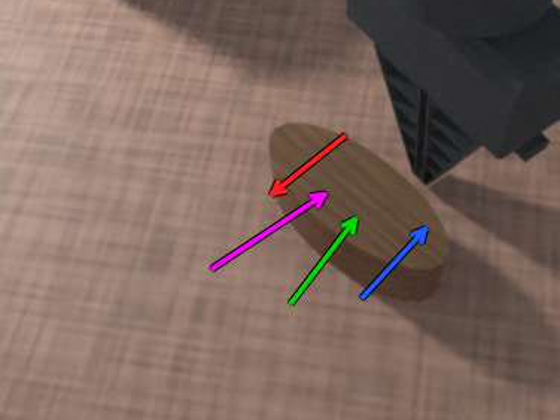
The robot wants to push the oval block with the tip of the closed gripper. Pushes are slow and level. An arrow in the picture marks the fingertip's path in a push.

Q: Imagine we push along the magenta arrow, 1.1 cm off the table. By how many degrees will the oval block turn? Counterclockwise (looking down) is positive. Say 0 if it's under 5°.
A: -21
